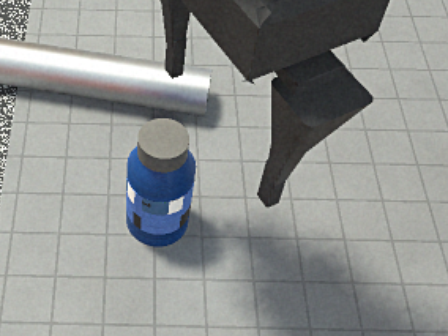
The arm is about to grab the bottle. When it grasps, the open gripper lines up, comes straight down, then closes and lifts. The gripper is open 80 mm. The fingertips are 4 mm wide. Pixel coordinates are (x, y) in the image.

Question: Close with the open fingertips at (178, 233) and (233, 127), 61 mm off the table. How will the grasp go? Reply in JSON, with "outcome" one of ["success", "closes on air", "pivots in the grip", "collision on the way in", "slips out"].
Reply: {"outcome": "closes on air"}
